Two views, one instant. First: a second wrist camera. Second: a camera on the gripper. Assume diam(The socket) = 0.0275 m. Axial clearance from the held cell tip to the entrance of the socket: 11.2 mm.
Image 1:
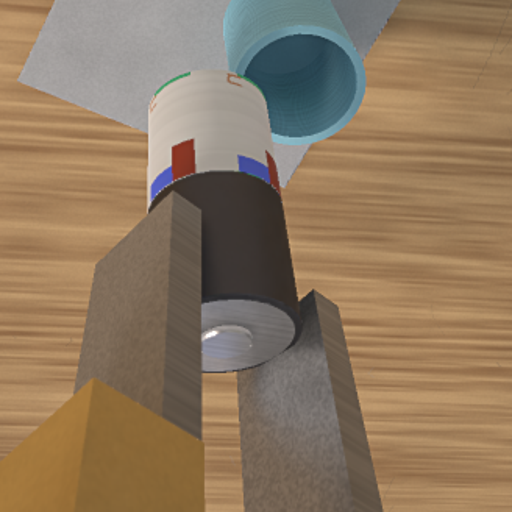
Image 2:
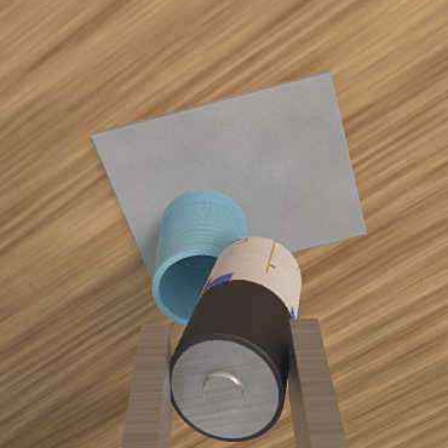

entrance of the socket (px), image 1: [299, 86]
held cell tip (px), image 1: [207, 110]
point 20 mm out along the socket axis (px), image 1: [314, 133]
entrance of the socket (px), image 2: [201, 289]
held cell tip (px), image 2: [257, 277]
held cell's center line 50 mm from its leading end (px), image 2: [223, 390]
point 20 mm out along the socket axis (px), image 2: [199, 337]
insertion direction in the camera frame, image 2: [-0.03, -0.40, 0.92]
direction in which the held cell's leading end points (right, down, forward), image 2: [0.19, -0.19, 0.96]
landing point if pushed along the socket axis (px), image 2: [255, 252]
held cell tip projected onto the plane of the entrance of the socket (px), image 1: [205, 85]
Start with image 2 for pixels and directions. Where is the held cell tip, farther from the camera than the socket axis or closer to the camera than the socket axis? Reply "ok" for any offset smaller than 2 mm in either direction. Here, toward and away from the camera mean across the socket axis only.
closer
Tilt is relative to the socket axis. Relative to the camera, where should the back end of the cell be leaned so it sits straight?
Away from the camera
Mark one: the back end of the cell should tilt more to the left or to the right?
right
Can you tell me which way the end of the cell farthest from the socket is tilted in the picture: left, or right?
Left
